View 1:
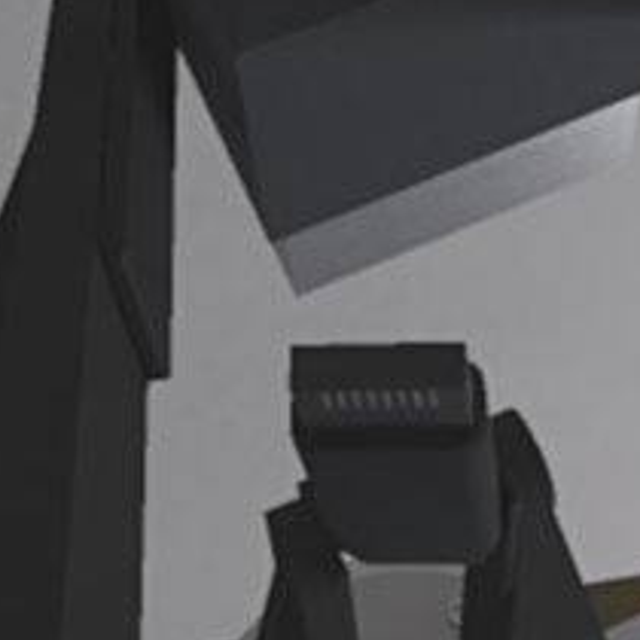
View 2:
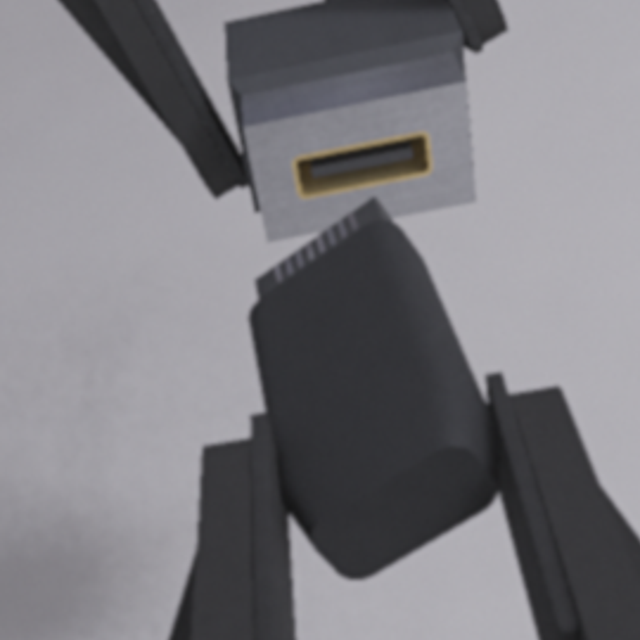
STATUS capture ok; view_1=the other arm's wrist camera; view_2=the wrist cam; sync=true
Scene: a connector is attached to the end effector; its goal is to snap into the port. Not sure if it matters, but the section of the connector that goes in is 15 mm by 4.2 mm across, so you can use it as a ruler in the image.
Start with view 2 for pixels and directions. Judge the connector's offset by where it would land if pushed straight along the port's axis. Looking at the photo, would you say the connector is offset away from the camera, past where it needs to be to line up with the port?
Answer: No

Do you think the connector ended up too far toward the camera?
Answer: Yes

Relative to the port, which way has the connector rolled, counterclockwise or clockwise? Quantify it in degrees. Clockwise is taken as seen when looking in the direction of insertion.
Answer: counterclockwise, 25 degrees

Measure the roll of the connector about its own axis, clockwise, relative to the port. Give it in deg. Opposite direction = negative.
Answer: -25

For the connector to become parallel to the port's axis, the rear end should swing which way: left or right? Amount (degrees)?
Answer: left, 4 degrees

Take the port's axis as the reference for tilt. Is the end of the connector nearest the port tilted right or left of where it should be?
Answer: left

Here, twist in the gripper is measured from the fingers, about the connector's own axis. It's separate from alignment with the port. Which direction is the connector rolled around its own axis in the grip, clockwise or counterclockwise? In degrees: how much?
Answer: counterclockwise, 25 degrees
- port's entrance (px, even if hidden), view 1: [419, 145]
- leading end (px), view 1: [377, 364]
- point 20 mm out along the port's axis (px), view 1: [422, 271]
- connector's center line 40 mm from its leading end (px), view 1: [416, 520]
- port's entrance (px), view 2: [362, 165]
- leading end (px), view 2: [324, 252]
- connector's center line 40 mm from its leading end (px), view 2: [395, 489]
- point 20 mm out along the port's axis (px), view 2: [381, 246]
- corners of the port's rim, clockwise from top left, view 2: [295, 160], [425, 134], [429, 171], [301, 196]
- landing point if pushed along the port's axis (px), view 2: [307, 147]
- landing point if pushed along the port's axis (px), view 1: [364, 215]

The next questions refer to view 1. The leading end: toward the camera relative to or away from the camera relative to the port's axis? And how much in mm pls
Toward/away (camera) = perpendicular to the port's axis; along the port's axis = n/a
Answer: toward, 5.6 mm

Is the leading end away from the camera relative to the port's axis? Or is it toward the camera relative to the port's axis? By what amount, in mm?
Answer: toward, 5.6 mm
